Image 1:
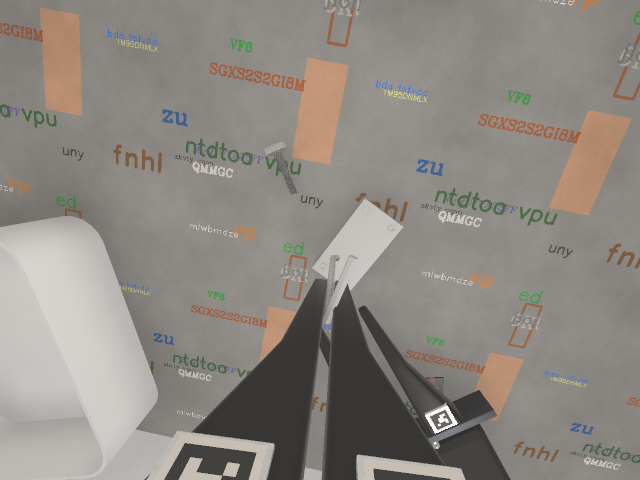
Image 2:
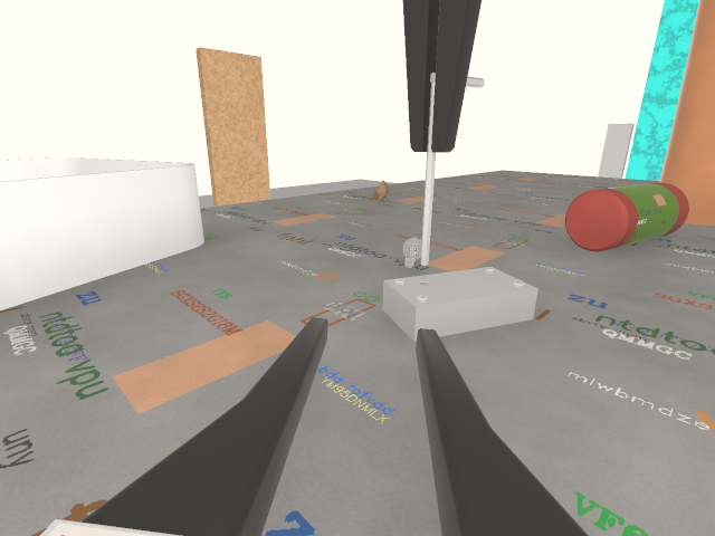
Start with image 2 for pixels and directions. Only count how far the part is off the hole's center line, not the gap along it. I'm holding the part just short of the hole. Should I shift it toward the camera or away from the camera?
I should shift it toward the camera.
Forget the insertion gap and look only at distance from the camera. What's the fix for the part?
Move it toward the camera.
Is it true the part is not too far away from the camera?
No
